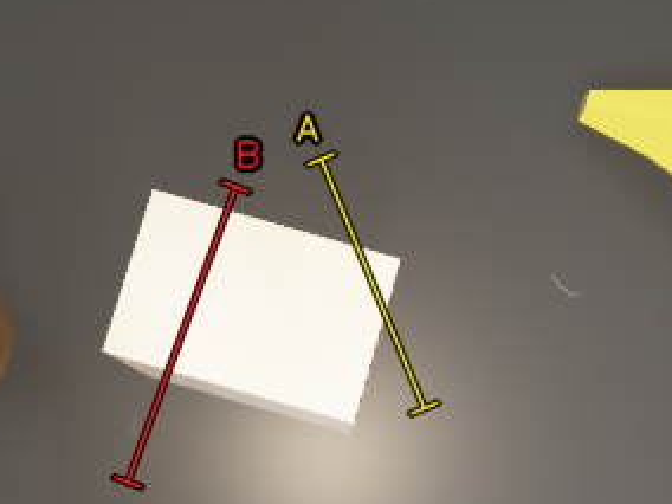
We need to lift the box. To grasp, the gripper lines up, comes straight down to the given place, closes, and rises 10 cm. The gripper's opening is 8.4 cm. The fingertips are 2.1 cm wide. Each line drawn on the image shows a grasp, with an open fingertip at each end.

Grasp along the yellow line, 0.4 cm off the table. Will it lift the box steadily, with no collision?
No.
